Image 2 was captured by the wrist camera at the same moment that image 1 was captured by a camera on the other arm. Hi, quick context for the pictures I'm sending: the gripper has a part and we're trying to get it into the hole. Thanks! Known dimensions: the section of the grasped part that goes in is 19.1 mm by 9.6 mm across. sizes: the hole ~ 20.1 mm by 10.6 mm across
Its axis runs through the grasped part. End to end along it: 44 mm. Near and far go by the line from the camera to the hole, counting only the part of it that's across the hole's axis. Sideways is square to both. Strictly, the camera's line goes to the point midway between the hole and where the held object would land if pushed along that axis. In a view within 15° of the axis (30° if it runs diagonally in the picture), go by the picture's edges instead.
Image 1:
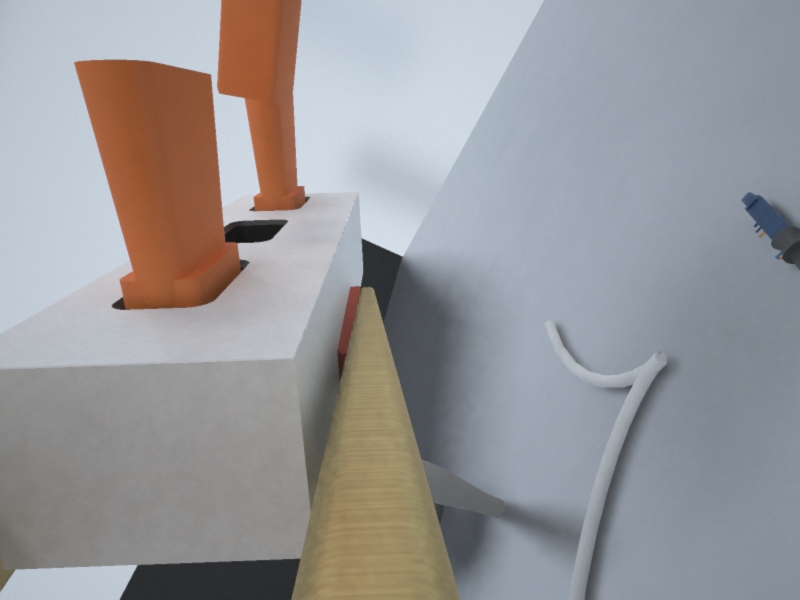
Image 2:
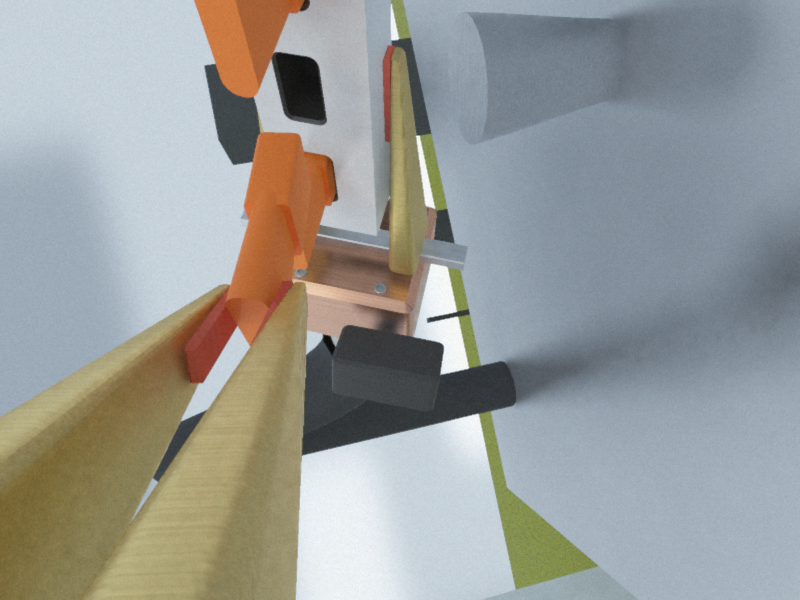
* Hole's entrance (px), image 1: (249, 230)
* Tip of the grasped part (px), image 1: (257, 99)
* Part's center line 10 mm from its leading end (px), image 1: (261, 39)
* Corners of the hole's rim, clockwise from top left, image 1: (205, 243), (235, 221), (285, 219), (265, 241)
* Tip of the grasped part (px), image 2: (286, 160)
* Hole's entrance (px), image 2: (300, 91)
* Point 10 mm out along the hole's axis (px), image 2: (288, 117)
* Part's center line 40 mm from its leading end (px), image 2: (261, 310)
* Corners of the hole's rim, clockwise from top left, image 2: (273, 53), (314, 60), (324, 123), (287, 117)
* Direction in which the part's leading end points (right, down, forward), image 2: [0.03, -0.88, 0.47]
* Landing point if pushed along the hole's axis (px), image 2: (316, 92)
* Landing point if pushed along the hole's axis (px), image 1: (272, 229)

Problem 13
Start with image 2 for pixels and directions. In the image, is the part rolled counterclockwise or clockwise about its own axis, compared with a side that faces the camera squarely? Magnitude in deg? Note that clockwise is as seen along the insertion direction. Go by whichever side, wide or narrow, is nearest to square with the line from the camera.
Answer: Counterclockwise, 17°

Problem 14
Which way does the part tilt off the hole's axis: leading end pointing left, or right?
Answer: Left

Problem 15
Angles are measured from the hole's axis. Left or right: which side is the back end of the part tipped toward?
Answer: Right

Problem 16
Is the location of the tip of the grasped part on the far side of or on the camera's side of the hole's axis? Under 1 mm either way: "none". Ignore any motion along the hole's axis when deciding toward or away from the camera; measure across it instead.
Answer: Camera's side

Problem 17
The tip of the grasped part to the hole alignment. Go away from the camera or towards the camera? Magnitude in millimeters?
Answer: Away, 2.2 mm
